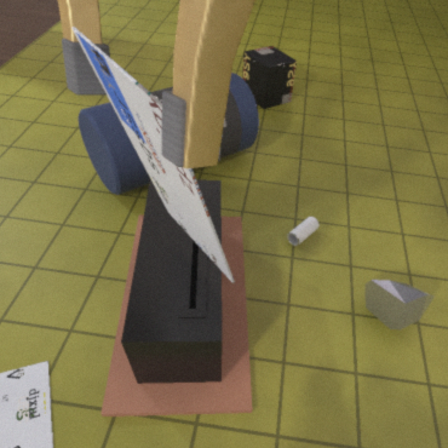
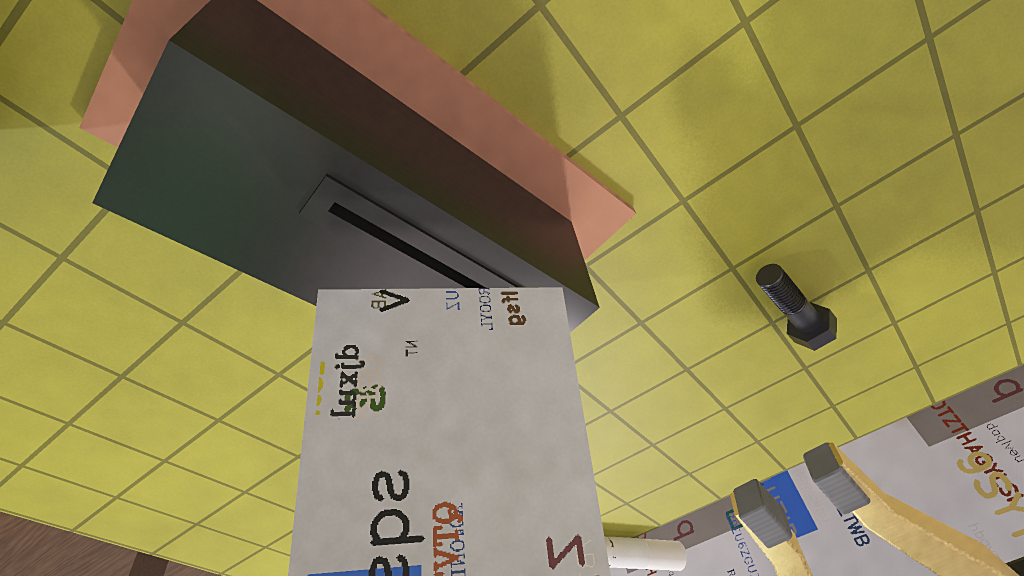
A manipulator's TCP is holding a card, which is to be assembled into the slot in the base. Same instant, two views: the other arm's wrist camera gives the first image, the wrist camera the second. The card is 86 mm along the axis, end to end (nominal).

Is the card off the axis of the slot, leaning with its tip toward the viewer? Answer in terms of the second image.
yes
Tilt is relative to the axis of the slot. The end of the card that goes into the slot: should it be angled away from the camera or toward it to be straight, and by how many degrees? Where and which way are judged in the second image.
Away from the camera, 16°
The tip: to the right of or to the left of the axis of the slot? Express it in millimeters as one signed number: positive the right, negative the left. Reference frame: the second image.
1.5
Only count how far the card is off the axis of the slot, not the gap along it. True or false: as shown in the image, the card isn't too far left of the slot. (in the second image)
True
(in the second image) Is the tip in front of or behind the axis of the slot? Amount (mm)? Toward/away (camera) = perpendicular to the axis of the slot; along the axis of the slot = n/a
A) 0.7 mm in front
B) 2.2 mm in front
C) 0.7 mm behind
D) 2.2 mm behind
B
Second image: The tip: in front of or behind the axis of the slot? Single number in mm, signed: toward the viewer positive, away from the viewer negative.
2.2
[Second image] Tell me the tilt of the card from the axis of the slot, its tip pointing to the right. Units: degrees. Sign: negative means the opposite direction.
-1
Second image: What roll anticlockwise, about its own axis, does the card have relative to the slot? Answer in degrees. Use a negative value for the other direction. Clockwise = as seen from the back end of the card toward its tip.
35
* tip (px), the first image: (199, 245)
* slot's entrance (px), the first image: (194, 261)
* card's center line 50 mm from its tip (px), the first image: (162, 165)
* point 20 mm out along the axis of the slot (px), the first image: (192, 231)
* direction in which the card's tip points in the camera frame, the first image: [0.14, 0.45, 0.88]
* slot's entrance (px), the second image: (437, 265)
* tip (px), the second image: (444, 288)
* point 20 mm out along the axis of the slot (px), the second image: (437, 324)
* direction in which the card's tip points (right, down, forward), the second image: [-0.09, -0.84, 0.54]
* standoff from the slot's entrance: 11.1 mm
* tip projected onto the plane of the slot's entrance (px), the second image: (443, 258)
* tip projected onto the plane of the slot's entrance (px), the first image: (200, 261)
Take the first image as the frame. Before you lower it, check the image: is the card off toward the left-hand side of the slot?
No
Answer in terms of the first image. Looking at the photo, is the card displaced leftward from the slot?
No
